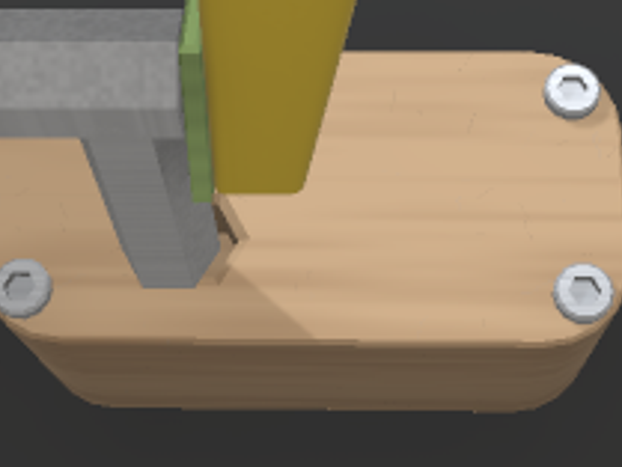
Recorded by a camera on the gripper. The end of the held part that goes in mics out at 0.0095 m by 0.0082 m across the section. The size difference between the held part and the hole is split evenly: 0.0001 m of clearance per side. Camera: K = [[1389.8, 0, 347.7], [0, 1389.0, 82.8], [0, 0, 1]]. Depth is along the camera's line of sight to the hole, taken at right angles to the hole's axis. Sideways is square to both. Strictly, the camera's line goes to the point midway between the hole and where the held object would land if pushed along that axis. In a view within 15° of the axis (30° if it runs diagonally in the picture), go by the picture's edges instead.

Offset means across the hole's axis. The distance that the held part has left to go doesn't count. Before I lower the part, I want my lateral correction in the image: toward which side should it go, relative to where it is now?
The right.
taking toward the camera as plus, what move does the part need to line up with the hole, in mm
-6 mm
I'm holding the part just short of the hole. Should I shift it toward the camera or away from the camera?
I should shift it away from the camera.
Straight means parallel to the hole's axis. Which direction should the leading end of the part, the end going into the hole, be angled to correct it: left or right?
right
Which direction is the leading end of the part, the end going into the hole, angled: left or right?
left
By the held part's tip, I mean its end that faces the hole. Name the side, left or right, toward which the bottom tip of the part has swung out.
left
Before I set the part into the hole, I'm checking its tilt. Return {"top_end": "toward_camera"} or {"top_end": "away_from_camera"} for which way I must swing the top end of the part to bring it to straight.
{"top_end": "toward_camera"}
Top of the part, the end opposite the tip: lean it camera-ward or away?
Camera-ward
